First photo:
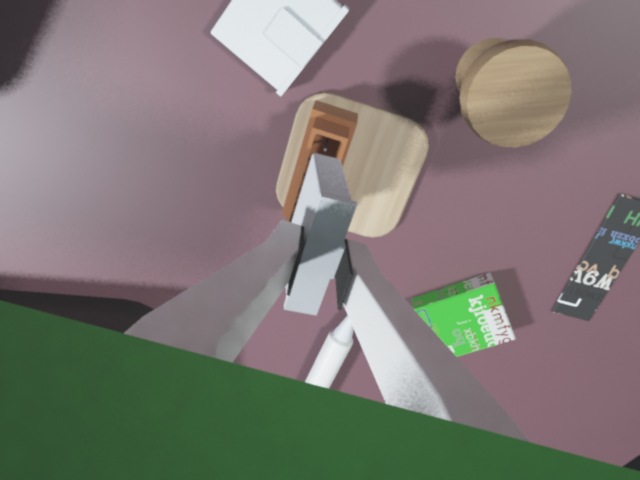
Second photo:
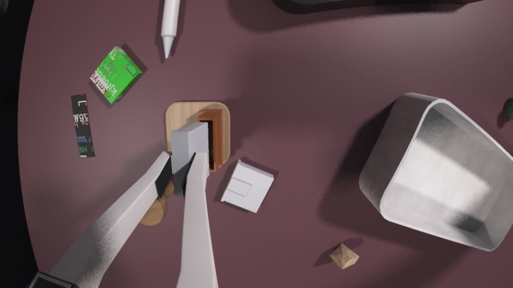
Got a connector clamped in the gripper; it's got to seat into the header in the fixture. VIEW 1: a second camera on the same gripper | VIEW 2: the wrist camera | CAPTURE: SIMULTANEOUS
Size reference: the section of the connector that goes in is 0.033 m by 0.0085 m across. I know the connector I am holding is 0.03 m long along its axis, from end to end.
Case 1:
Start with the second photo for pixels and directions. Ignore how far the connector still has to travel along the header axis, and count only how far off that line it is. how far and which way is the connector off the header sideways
0.6 mm left

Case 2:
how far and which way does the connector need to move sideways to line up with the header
0.6 mm right

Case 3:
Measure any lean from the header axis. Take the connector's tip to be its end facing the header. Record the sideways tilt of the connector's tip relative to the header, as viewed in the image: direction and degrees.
Right, 10°

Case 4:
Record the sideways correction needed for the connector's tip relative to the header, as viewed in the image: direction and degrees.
Left, 10°

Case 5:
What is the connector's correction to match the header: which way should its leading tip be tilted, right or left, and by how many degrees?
Left, 10 degrees

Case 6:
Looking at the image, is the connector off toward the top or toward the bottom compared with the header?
It's off toward the top of the image.
